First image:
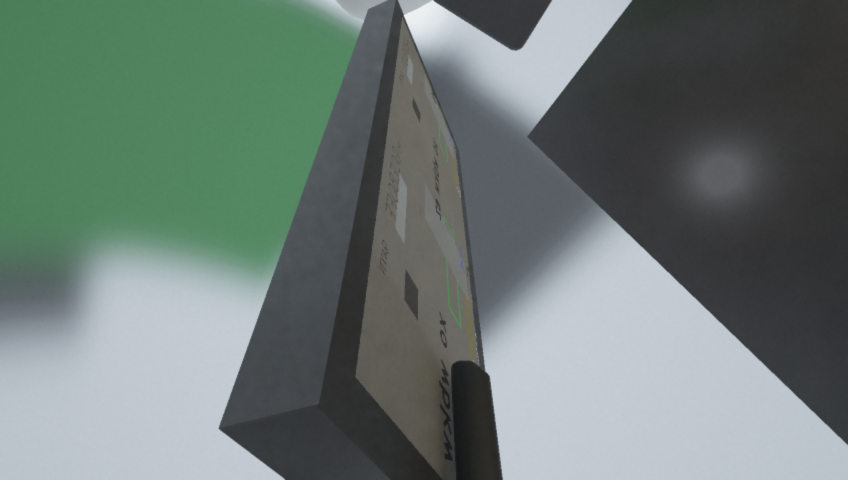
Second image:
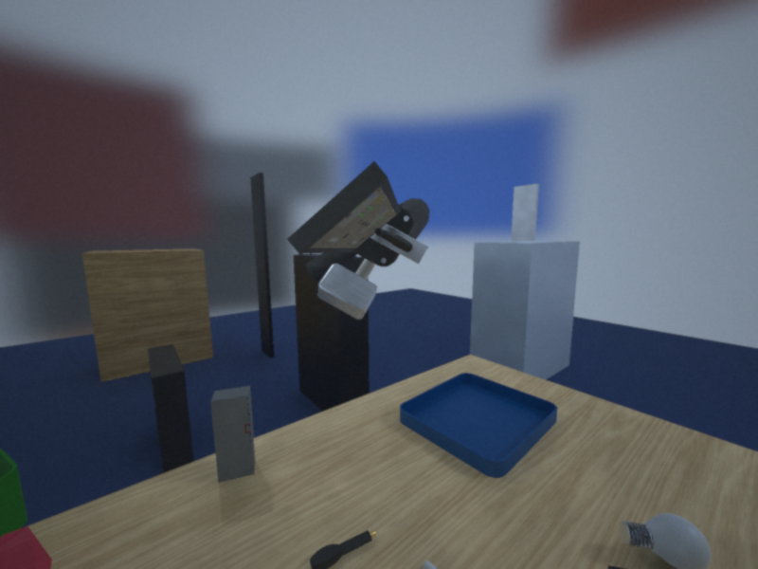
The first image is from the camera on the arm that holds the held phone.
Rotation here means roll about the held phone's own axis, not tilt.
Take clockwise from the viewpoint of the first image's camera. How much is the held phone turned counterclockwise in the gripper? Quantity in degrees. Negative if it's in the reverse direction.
22
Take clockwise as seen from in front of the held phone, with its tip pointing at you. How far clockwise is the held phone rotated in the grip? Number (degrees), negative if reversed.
22
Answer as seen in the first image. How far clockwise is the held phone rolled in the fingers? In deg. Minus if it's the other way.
-22
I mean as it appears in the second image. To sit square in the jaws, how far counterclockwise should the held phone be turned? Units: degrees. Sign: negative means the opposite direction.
22
